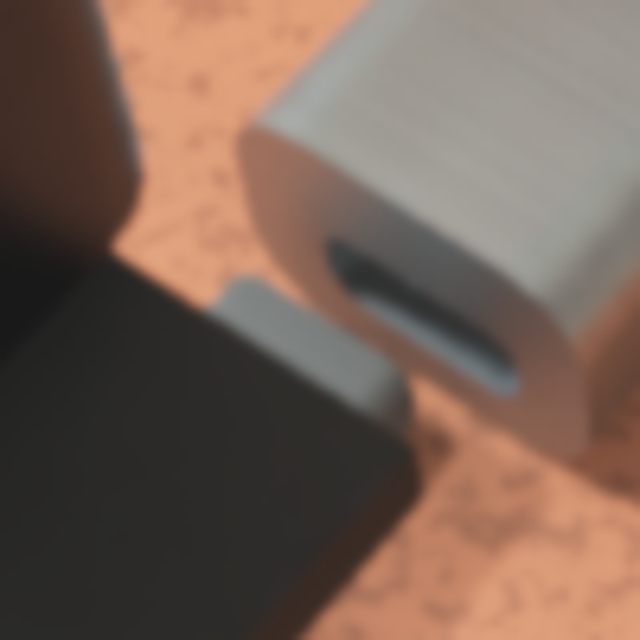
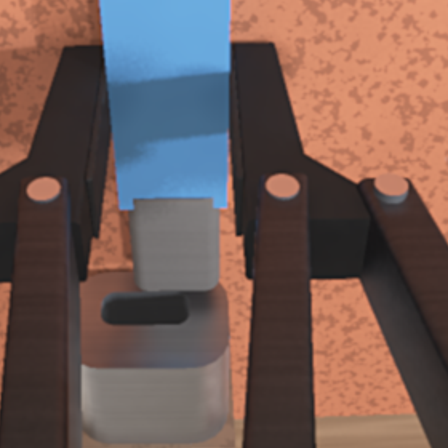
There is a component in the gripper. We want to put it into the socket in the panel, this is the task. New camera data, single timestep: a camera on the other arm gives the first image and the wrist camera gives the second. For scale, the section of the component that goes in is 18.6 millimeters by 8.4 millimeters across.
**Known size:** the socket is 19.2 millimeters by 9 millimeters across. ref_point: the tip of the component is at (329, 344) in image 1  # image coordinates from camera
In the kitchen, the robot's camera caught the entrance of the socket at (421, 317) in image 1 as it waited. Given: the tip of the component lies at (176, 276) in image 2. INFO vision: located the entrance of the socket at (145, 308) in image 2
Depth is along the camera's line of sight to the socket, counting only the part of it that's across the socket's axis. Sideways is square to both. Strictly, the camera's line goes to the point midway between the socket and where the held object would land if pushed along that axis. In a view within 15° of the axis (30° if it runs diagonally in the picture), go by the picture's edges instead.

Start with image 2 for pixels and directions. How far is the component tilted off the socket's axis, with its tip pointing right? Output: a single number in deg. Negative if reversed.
0
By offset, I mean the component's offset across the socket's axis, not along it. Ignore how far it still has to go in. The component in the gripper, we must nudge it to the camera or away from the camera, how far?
To the camera, 5.0 mm.
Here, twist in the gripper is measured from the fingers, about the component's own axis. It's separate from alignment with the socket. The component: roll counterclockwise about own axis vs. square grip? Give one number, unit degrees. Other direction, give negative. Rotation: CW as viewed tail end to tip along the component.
0
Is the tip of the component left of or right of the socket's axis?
right
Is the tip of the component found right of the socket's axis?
yes
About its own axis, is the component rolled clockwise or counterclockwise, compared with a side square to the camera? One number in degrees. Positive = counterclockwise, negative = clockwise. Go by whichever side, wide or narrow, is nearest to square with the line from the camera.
-2
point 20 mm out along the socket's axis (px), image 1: (259, 496)
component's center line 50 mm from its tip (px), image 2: (169, 93)
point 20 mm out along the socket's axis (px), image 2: (141, 244)
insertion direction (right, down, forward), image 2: [0.02, 0.80, 0.60]
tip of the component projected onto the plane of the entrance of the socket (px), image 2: (177, 287)
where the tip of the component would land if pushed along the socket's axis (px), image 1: (360, 311)
